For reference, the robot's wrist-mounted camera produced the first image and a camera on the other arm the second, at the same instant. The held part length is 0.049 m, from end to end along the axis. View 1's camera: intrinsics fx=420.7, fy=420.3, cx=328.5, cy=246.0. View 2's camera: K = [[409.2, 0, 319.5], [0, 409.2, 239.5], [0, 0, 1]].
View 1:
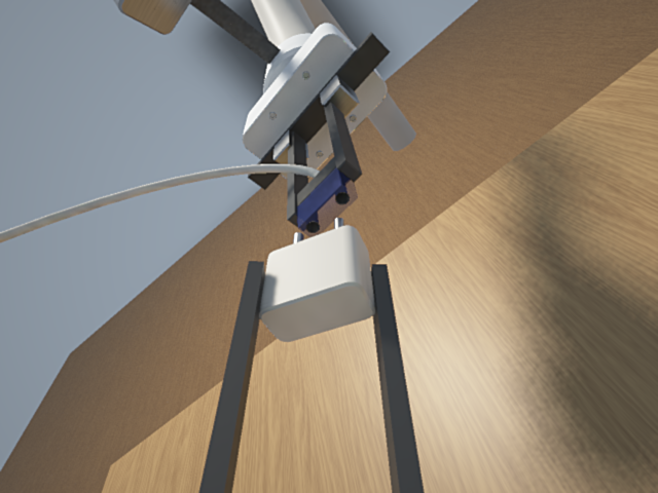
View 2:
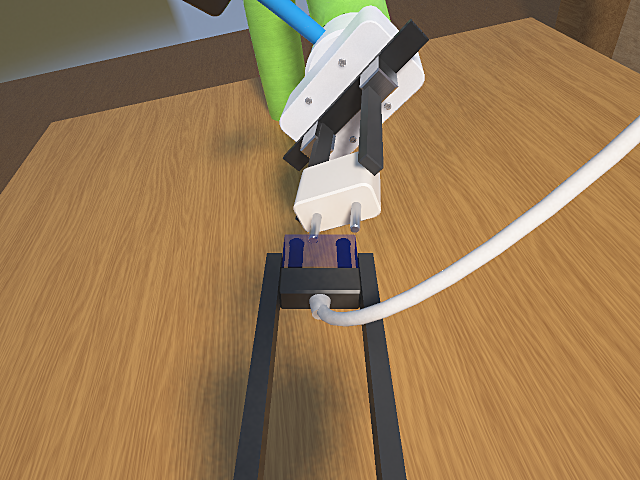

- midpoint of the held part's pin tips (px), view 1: [318, 228]
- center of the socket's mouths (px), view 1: [327, 213]
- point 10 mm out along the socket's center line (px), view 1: [329, 225]
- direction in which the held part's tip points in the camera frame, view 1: [0.00, -0.64, 0.77]
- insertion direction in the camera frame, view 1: [-0.07, -0.58, 0.81]
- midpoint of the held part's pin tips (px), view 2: [333, 235]
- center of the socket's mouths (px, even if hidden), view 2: [319, 243]
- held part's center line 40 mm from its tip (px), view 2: [339, 183]
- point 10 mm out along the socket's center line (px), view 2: [319, 228]
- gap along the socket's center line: 5.4 mm
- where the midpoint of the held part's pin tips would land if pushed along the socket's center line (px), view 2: [334, 243]
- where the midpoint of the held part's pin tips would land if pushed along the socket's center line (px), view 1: [318, 221]
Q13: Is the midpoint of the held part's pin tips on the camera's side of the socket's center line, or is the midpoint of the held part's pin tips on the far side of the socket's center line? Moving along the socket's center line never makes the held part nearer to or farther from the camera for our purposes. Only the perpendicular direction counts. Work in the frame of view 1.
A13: far side
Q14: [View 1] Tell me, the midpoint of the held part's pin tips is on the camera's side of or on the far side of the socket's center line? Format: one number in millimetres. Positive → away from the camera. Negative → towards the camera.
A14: 3.7
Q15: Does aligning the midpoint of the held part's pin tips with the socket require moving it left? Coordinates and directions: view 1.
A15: no
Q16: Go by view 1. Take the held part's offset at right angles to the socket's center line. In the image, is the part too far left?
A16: Yes
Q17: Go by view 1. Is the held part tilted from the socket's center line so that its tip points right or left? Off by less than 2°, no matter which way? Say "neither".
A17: right
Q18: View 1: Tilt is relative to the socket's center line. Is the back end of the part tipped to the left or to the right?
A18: left
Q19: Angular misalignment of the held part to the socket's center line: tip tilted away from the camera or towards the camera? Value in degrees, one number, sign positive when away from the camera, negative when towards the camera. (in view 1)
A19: -4
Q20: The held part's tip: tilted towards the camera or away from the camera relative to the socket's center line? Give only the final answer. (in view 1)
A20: towards
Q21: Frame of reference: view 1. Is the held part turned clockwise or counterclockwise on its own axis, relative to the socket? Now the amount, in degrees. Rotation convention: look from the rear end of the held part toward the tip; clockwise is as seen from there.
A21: clockwise, 23°
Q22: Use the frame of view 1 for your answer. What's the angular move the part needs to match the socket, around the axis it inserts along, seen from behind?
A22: 23 degrees counterclockwise
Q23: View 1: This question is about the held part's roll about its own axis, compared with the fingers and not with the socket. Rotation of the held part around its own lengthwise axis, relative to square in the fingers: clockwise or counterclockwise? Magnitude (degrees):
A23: counterclockwise, 26°
